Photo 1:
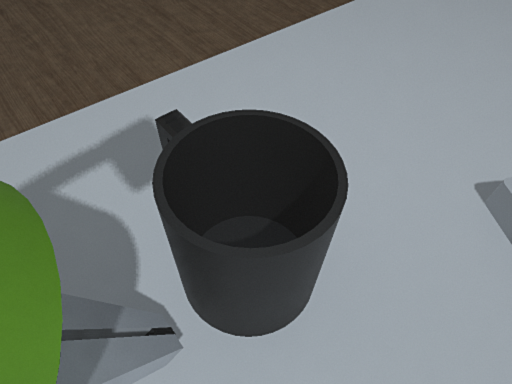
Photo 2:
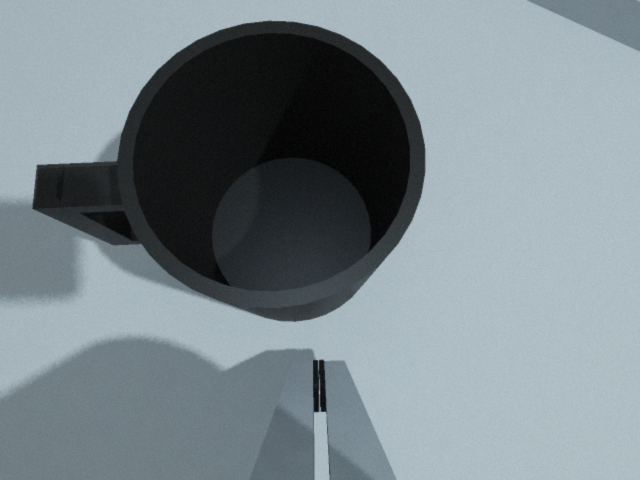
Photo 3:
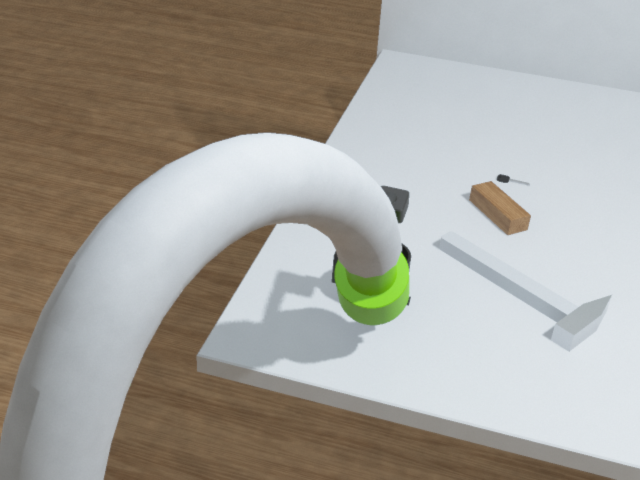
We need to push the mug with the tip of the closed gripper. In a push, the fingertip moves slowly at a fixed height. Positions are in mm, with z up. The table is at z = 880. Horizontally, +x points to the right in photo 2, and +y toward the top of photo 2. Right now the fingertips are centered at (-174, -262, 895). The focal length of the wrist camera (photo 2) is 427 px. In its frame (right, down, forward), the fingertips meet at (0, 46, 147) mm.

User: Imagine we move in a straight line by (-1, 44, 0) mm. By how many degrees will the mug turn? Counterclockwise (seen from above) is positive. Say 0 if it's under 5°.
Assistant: 13

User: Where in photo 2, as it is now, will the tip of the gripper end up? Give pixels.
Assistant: (315, 247)

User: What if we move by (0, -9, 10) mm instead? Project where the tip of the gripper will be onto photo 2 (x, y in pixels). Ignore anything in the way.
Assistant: (318, 405)
